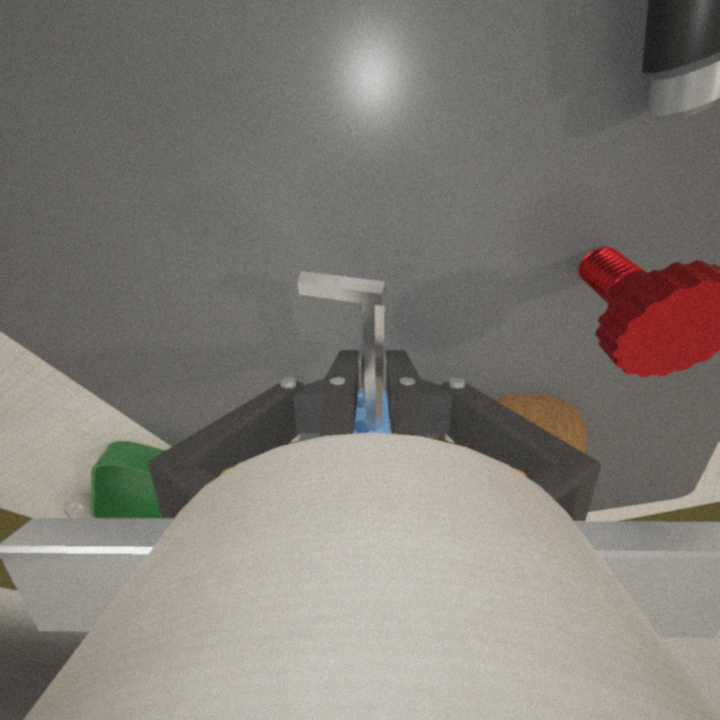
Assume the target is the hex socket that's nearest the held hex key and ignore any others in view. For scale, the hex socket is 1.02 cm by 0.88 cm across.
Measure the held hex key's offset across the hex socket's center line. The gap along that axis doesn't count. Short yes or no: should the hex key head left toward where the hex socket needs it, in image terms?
Yes
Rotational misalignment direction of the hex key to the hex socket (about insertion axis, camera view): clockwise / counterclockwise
clockwise
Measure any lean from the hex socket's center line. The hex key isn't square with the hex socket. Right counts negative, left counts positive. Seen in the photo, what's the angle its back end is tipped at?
-1.7°
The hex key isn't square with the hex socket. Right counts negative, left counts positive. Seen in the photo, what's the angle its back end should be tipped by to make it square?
1.7°
